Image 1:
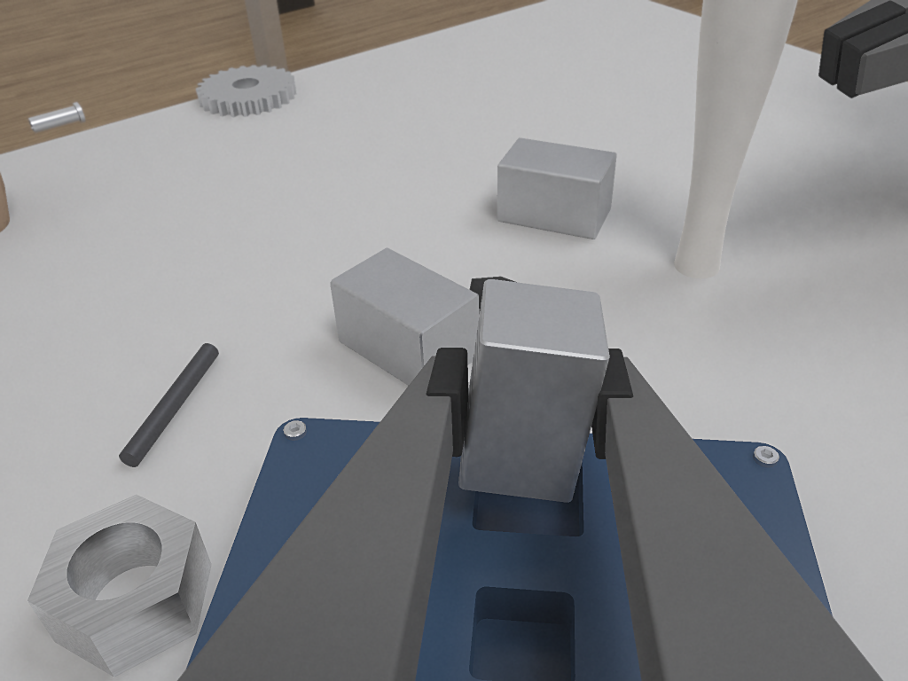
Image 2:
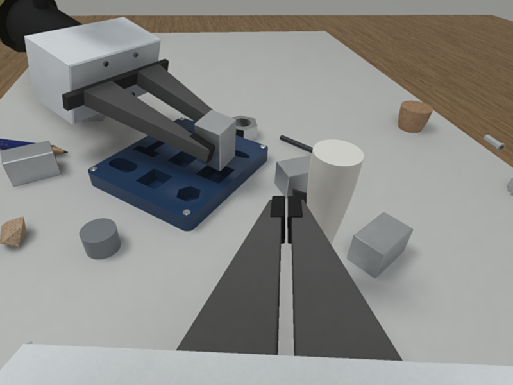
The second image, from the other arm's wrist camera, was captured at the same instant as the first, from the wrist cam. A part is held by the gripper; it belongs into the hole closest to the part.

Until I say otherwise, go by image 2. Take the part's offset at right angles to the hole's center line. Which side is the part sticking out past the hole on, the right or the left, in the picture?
right
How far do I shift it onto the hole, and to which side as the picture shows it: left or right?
1.0 mm to the left
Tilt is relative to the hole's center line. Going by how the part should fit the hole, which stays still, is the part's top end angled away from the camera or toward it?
The top end is angled 9 degrees toward the camera.
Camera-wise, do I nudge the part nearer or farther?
nearer
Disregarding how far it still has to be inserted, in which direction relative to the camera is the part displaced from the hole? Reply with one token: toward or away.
away
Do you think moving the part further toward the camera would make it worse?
No
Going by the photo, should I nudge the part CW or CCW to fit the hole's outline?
Nudge it 2° CW.
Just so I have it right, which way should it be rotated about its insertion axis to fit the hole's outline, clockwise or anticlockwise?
Clockwise
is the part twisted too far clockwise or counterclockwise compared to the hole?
counterclockwise
